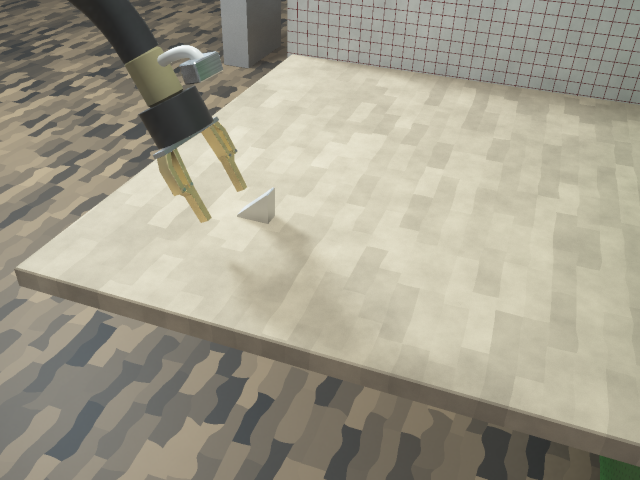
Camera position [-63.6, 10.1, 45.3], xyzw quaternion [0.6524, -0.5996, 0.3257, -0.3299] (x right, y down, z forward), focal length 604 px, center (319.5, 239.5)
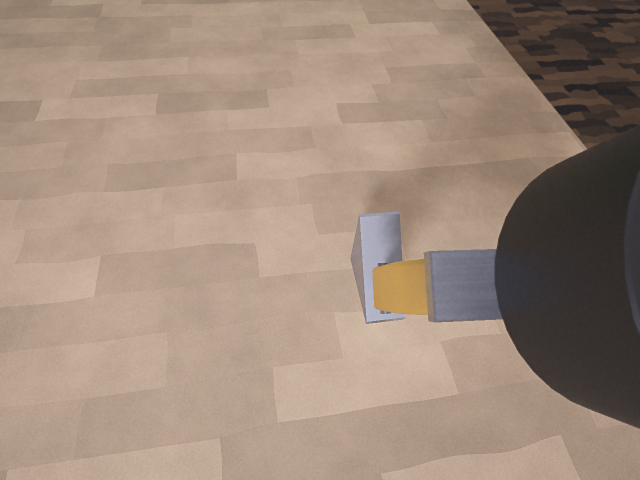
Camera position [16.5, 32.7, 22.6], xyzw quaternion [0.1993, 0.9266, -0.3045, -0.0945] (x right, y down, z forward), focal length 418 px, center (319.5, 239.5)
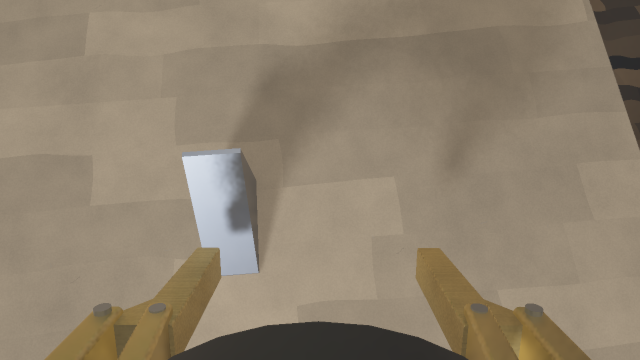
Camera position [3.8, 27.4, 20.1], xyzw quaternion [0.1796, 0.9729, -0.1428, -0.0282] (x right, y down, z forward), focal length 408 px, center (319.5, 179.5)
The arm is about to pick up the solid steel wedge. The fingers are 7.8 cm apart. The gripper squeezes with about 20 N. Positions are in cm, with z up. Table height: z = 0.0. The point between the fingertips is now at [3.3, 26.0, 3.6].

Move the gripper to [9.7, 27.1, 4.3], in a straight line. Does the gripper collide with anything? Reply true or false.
false

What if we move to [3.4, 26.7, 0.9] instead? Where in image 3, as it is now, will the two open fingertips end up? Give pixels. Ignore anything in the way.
[236, 282] and [406, 283]
